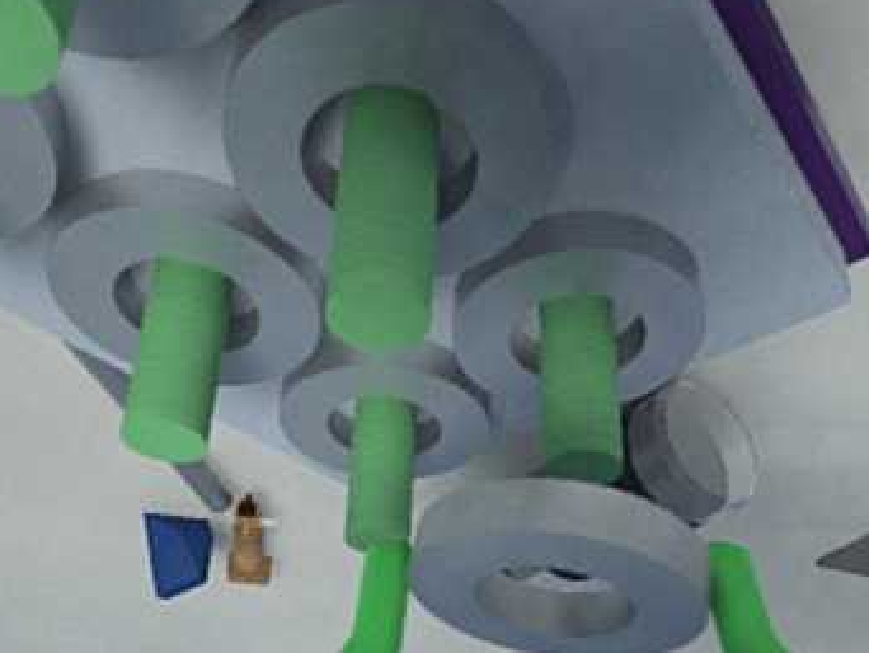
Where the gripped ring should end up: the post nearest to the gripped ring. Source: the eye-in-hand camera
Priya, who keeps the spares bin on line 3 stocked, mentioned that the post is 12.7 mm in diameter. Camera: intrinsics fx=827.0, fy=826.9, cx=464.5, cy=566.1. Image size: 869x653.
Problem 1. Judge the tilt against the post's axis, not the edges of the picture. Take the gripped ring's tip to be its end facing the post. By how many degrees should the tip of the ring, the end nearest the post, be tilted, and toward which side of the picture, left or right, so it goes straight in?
9° to the left
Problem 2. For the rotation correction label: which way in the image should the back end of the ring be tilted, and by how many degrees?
Right, 9°
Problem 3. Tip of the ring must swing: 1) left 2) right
1
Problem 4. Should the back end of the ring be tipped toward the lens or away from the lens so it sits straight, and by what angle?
Away from the lens, 5°
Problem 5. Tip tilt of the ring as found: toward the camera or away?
As found, the tip is tilted 5° away from the camera.
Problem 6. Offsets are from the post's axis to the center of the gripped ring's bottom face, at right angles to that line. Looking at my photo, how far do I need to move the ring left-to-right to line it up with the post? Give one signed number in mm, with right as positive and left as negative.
+3.7 mm
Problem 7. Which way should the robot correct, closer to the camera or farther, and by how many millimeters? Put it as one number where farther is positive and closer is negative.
+5.0 mm
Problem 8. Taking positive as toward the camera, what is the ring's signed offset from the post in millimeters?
+5.0 mm
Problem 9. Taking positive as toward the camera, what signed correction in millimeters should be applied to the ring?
-5.0 mm
